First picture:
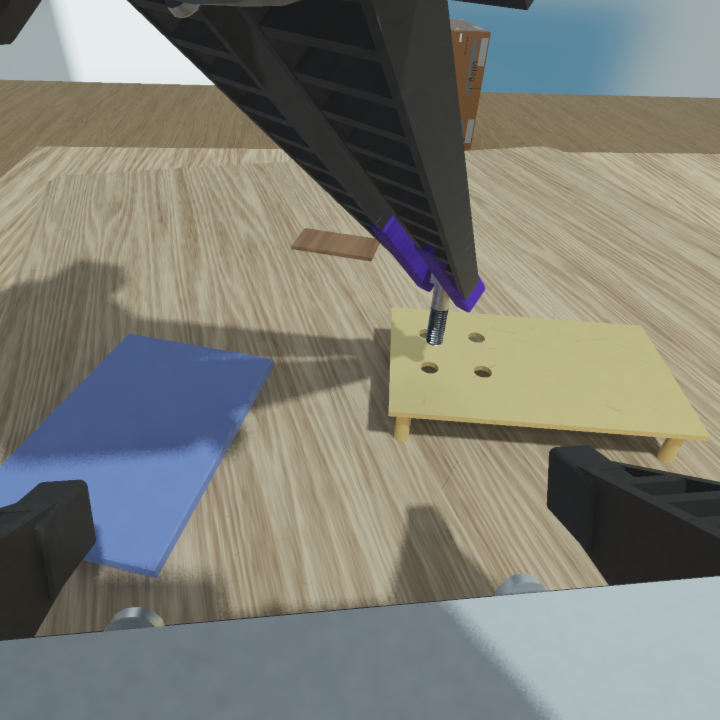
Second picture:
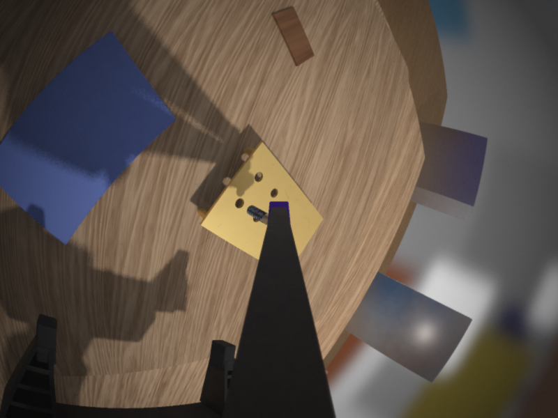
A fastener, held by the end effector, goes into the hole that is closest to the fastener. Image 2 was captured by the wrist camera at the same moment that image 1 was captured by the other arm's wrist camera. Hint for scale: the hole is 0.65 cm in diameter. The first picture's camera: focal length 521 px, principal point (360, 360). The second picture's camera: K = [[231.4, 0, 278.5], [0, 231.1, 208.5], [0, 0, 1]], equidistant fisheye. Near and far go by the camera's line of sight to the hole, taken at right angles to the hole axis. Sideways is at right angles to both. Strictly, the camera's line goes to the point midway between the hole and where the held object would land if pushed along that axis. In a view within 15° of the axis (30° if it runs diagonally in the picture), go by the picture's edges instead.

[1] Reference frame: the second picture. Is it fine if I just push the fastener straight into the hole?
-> Yes. It's lined up and straight, so slide it straight in.
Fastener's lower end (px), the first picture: (434, 341)
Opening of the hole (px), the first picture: (429, 367)
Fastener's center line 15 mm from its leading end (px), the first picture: (440, 304)
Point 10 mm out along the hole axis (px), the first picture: (433, 345)
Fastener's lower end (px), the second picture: (250, 209)
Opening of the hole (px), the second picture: (239, 203)
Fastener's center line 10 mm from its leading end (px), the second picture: (261, 215)
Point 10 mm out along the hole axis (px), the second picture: (249, 208)
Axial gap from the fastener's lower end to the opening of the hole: 11.8 mm
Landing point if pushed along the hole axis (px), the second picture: (239, 203)
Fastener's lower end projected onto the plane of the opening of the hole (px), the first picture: (429, 367)
